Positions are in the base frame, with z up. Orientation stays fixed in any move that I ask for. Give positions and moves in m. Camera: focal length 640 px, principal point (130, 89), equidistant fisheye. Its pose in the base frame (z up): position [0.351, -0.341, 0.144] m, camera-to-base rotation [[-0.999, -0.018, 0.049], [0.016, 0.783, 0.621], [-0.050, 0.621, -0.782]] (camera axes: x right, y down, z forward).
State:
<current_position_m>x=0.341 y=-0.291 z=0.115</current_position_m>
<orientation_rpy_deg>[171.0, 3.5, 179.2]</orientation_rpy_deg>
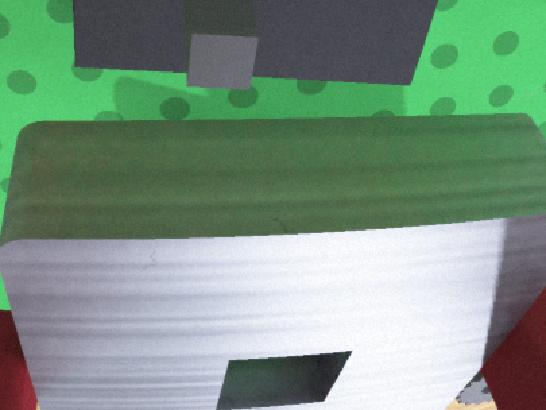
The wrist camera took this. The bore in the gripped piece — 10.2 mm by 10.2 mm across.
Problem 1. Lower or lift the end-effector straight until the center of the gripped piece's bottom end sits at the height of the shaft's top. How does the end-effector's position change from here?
x=0.000 y=0.000 z=-0.035
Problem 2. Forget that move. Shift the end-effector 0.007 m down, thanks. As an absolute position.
x=0.341 y=-0.291 z=0.108
